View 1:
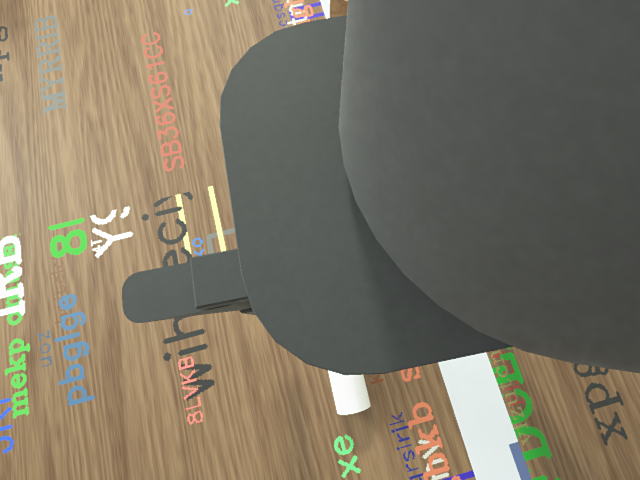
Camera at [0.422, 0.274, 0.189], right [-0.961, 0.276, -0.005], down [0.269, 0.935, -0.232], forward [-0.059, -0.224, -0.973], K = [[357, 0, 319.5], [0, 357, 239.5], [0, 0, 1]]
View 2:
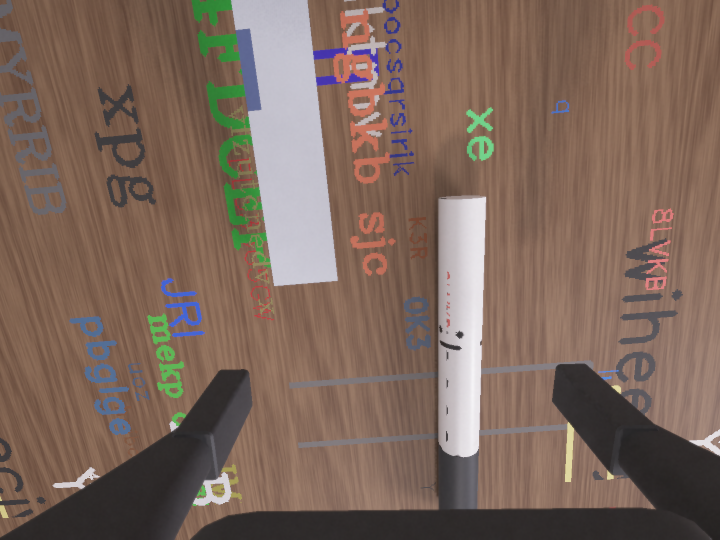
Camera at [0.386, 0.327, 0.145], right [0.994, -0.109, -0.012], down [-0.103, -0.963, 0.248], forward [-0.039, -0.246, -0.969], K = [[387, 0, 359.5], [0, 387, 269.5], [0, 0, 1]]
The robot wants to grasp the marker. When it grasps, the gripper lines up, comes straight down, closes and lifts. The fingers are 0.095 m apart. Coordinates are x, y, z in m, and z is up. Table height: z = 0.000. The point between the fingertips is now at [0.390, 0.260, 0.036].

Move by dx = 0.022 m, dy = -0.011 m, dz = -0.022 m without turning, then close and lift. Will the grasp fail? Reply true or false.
true
